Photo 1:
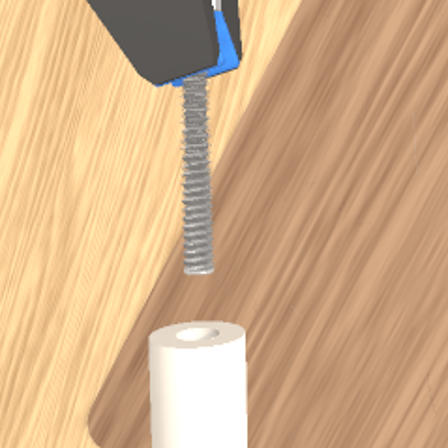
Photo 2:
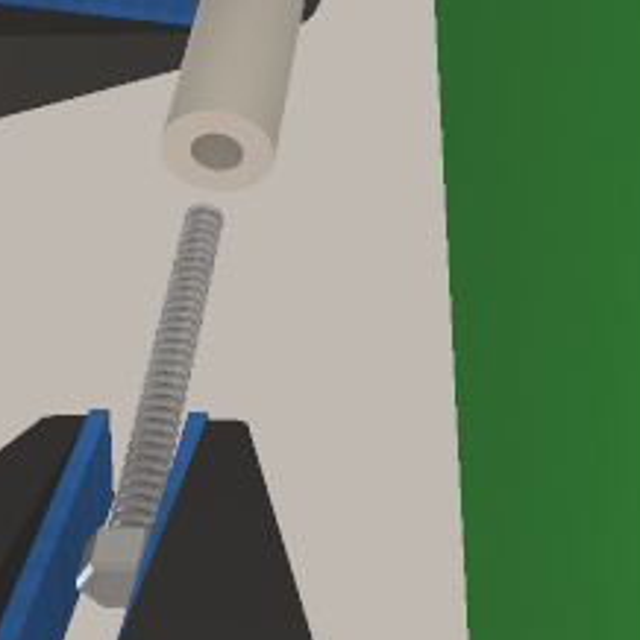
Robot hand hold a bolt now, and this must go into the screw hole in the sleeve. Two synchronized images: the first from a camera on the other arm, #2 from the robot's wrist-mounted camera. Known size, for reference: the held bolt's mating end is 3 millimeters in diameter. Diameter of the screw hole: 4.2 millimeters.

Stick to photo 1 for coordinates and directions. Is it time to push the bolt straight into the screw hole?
Yes. It's lined up and straight, so guide it straight in.

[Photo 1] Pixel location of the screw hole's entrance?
(197, 334)

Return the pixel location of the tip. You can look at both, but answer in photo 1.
(199, 272)

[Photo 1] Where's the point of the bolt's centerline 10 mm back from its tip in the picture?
(196, 168)

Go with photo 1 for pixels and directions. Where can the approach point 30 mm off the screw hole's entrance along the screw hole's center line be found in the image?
(190, 20)

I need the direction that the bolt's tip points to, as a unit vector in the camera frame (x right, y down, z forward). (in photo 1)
[0.00, 1.00, 0.09]

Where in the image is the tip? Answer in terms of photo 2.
(205, 215)

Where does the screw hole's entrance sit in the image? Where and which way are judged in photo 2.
(217, 152)

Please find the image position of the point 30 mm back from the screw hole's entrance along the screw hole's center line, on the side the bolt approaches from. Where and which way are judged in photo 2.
(127, 530)

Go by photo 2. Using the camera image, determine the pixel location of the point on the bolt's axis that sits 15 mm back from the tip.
(163, 396)

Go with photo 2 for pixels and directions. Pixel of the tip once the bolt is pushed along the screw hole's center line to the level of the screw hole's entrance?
(219, 154)

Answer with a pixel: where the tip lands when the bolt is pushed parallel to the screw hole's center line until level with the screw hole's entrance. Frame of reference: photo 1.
(200, 333)
